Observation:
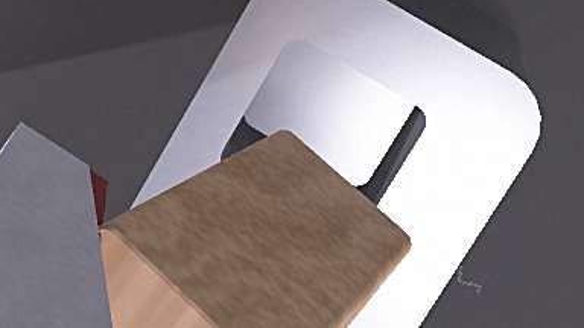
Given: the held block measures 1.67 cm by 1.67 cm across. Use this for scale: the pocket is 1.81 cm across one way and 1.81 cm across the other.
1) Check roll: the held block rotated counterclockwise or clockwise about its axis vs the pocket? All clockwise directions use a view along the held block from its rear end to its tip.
Clockwise

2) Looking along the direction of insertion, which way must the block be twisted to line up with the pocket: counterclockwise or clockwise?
counterclockwise

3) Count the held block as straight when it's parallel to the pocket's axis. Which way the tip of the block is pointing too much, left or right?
It points too much to the right.

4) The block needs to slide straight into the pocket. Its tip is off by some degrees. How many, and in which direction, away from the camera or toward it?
2 degrees, away from the camera.

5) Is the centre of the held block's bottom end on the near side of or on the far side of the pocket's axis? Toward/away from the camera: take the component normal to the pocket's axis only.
Far side

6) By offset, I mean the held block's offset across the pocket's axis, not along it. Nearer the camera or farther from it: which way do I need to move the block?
Nearer the camera.
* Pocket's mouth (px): (322, 140)
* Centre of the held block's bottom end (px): (298, 245)
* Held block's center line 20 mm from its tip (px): (221, 306)
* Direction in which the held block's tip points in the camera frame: [0.40, -0.03, 0.92]
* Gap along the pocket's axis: 0.0231 m
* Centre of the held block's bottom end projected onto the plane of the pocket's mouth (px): (319, 169)
